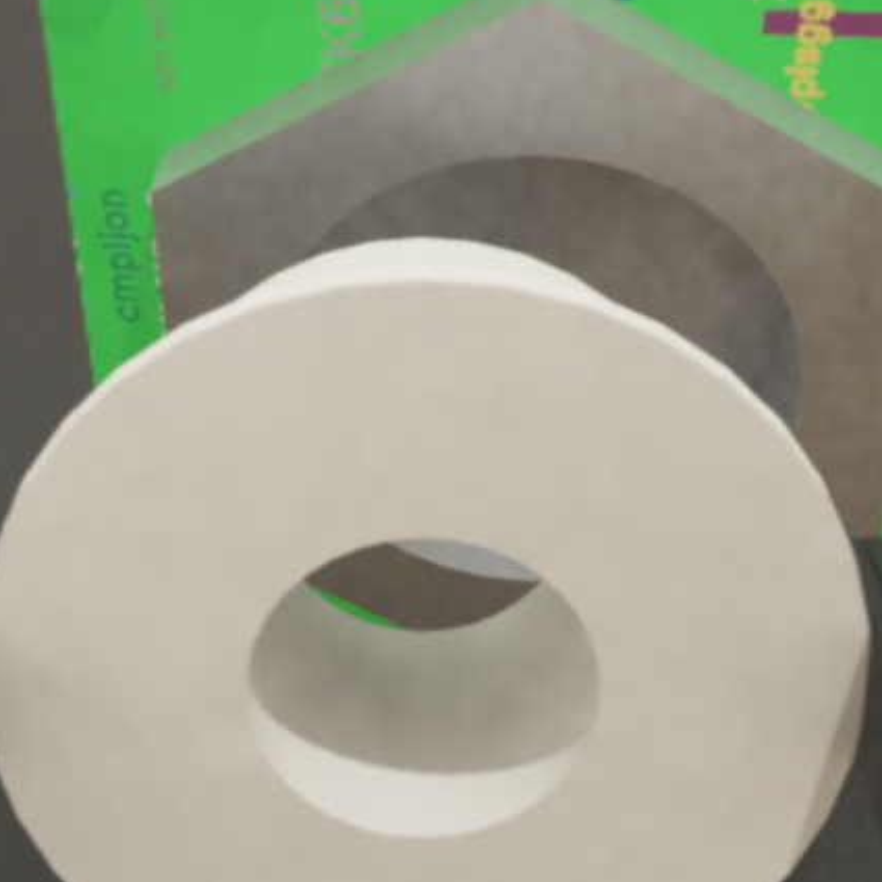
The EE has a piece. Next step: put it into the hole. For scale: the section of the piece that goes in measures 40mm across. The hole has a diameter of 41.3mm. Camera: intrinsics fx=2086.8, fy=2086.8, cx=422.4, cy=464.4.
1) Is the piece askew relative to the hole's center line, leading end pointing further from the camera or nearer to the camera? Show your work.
If it were straight, the piece would be seen about 41° from end-on
It's seen about 28° from end-on
Its rear end leans 41 - 28 = 13° nearer to the camera, so its leading end points further from the camera
Answer: Further
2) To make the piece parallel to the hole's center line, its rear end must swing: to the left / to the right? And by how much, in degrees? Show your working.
Leading end at [422, 502]
20 mm back along its center line: [422, 652]
If it were straight, that would be at [398, 705]
The difference has a component of 20.4 px to the right
At about 15.81 px/mm, that's 20.4 / 15.81 = 1.3 mm
Its rear end leans asin(1.3 / 20) = 4° that way, so its leading end points to the left
Answer: Left, 4°
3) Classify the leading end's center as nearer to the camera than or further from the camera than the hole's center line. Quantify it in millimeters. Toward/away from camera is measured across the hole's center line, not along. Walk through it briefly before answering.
Leading end at [422, 502], hole at [532, 385]
Gap along the axis ≈ 17.0 mm
Pushed straight in, it lands at [439, 360]
Its miss has a component of 16.0 px nearer to the camera
Scale that way ≈ 10.3 px/mm
Offset = 16.0 / 10.3 = 1.6 mm
Answer: Nearer, 1.6 mm
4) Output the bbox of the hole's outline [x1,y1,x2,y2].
[270, 156, 801, 580]
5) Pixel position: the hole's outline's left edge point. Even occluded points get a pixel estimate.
[269, 361]
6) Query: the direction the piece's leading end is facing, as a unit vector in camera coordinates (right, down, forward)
[0.00, -0.45, 0.89]
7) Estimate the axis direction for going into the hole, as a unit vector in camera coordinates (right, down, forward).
[0.08, -0.63, 0.77]
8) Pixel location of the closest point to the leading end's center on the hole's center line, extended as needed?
[523, 528]
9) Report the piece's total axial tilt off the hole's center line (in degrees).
13°
